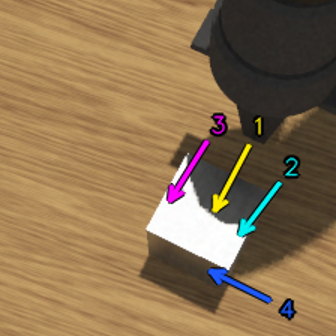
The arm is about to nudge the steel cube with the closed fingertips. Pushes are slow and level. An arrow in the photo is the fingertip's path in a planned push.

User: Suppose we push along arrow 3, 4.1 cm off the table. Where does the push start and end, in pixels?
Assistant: From (206, 142) to (170, 199)

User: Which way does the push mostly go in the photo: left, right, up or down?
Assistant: down

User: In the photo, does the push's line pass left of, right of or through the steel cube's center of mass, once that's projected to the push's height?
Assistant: Left of it

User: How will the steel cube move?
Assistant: It slides, and turns counterclockwise by about 30° (seen from above).
